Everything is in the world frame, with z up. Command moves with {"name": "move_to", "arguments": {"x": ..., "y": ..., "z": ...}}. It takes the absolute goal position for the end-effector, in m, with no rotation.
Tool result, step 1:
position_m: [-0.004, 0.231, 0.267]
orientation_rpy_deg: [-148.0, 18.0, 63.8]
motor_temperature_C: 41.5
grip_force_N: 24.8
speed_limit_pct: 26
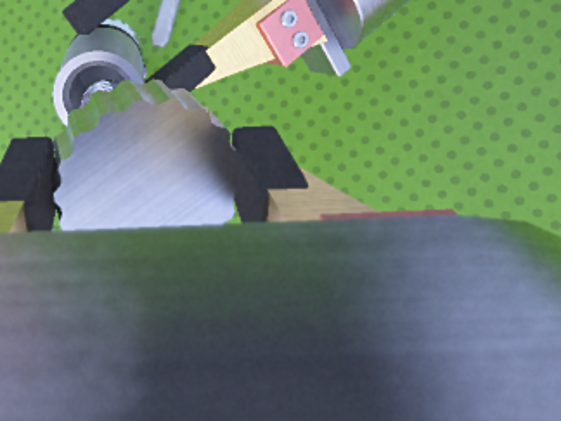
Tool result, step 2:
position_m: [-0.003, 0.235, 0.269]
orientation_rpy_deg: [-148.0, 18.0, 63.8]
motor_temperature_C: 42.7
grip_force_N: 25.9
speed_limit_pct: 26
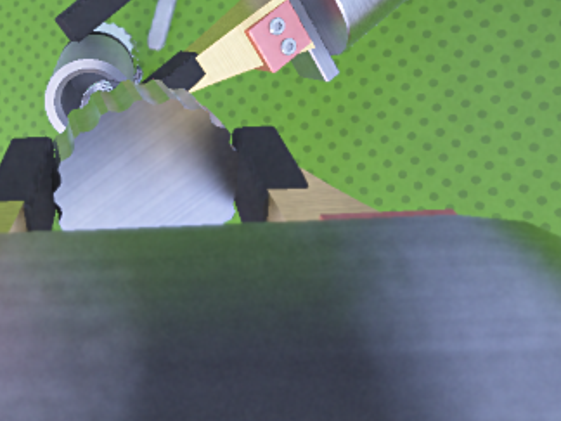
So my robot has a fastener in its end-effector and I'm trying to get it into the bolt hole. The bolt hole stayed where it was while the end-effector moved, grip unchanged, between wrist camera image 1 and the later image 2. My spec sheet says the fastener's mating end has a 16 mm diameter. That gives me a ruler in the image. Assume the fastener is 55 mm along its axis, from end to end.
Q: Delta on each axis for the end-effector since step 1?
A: [0.001, 0.004, 0.002]
